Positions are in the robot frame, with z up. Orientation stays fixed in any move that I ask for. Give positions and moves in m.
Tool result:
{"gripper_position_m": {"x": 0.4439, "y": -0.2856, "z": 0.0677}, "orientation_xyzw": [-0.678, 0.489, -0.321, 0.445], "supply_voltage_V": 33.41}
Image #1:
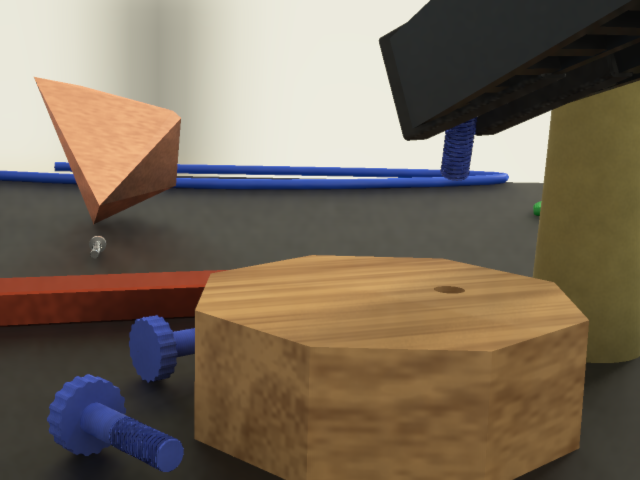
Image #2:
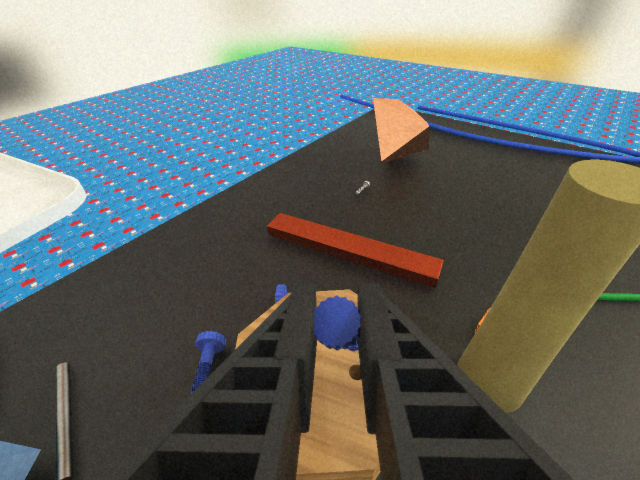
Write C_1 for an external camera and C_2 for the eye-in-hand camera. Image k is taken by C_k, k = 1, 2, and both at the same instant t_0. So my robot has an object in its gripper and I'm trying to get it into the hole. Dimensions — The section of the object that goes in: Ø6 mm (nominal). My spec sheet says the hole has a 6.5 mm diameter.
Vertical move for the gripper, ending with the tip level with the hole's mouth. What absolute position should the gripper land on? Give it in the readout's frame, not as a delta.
{"x": 0.4439, "y": -0.2856, "z": 0.0430}
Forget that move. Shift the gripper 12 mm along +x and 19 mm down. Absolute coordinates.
{"x": 0.4559, "y": -0.2856, "z": 0.0487}
